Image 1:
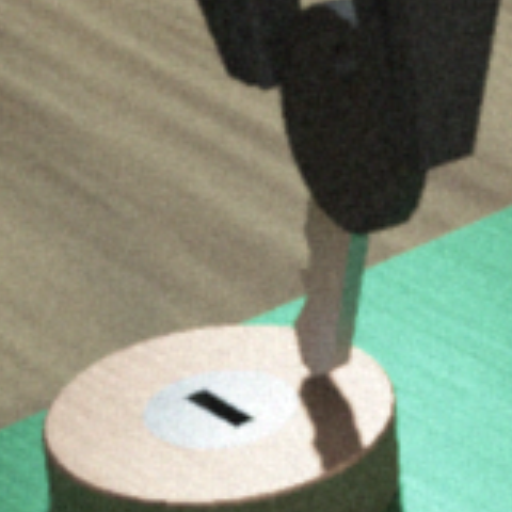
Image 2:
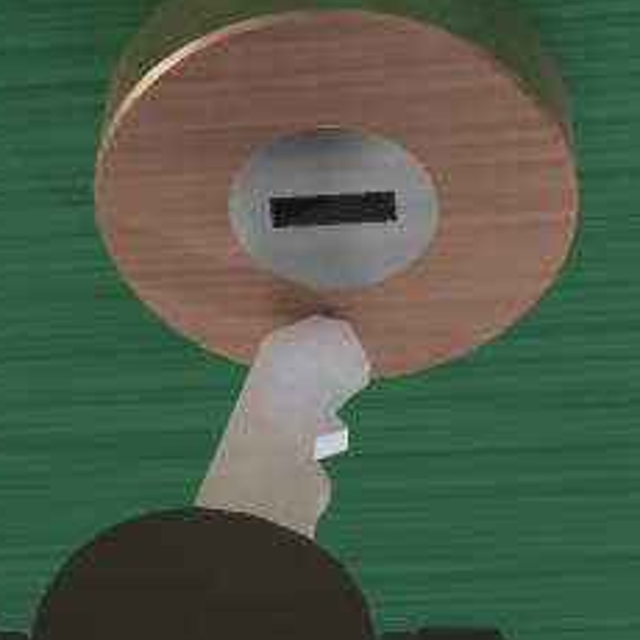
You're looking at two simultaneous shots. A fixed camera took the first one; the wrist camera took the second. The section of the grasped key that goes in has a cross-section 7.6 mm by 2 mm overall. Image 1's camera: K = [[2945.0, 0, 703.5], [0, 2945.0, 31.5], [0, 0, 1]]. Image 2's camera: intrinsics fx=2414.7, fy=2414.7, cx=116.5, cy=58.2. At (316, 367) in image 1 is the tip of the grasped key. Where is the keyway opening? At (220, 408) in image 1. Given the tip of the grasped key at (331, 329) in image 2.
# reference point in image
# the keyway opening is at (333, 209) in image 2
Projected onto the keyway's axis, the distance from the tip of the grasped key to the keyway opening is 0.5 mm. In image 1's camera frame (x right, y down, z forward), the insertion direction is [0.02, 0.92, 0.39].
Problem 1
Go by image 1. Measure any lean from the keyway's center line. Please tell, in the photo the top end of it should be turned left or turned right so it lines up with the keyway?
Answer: left

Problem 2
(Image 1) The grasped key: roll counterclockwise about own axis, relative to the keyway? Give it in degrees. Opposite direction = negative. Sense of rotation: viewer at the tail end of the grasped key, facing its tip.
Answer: -8.7

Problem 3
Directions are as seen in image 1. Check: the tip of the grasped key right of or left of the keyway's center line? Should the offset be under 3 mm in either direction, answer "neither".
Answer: right

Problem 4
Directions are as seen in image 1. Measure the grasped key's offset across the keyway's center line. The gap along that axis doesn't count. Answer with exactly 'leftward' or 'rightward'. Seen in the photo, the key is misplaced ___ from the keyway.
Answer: rightward

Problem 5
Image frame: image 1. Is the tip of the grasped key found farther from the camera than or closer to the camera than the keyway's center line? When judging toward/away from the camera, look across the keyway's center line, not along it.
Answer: farther

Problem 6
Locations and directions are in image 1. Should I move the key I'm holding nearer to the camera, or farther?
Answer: I should move it nearer.

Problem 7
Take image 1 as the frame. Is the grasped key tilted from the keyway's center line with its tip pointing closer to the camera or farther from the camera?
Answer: farther

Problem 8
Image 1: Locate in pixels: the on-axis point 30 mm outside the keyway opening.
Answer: (192, 102)

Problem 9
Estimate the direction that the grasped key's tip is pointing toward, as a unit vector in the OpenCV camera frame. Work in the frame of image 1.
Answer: [-0.18, 0.83, 0.53]

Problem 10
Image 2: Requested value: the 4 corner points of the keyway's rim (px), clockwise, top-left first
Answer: (268, 197), (394, 190), (397, 220), (272, 227)

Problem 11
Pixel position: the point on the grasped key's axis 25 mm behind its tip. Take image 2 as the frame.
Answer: (218, 617)

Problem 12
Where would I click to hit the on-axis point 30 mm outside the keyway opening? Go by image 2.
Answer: (320, 560)

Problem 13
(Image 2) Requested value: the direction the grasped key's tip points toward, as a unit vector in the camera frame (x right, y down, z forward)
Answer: [0.33, -0.61, 0.72]

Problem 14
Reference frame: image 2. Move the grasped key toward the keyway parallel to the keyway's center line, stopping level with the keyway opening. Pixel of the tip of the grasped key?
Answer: (331, 324)

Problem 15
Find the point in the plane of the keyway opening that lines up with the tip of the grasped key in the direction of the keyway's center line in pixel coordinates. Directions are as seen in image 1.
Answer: (316, 372)
